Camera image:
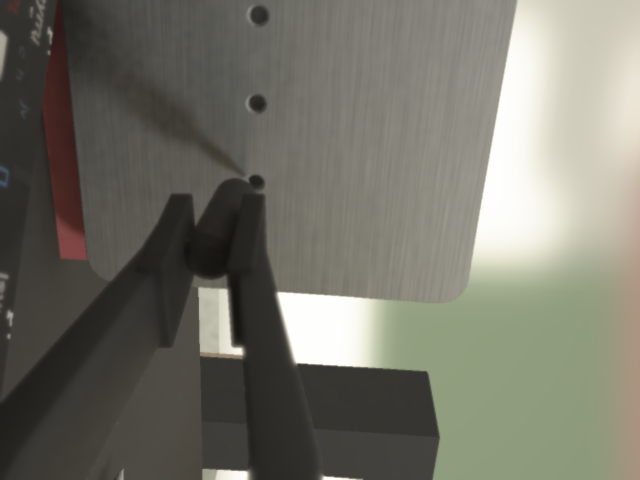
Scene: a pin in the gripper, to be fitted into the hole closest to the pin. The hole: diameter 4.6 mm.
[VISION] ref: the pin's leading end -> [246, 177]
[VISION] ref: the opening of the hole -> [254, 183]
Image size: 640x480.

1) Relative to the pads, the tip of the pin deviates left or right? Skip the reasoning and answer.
right
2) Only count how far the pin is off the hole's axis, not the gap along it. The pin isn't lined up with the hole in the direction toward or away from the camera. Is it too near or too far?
Too near
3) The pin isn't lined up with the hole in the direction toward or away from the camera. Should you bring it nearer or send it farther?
Farther
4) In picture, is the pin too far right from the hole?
No
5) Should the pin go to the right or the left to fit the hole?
It should go to the right.
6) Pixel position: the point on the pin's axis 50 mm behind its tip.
[210, 252]
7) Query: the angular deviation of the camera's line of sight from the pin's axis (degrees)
22.1 degrees
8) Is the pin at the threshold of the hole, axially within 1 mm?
yes
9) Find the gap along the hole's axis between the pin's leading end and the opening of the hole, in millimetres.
0.2 mm
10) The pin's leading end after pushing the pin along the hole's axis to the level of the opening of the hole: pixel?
[246, 177]
